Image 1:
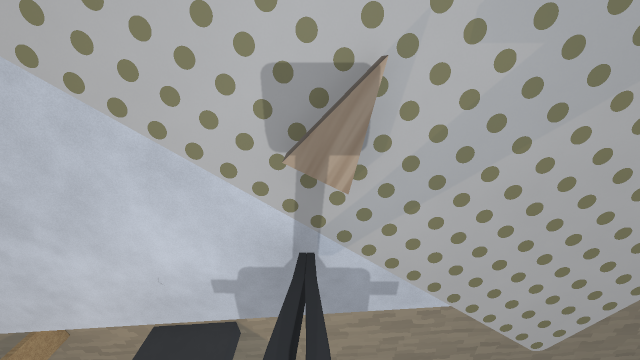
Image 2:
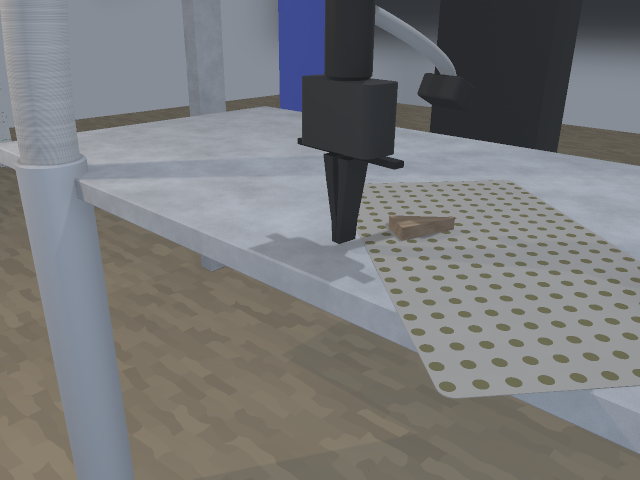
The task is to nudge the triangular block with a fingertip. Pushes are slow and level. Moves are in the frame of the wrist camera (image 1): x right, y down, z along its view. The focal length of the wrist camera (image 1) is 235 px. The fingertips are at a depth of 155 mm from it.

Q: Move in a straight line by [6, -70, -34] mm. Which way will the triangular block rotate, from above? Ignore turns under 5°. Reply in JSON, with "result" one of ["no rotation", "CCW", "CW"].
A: {"result": "CW"}
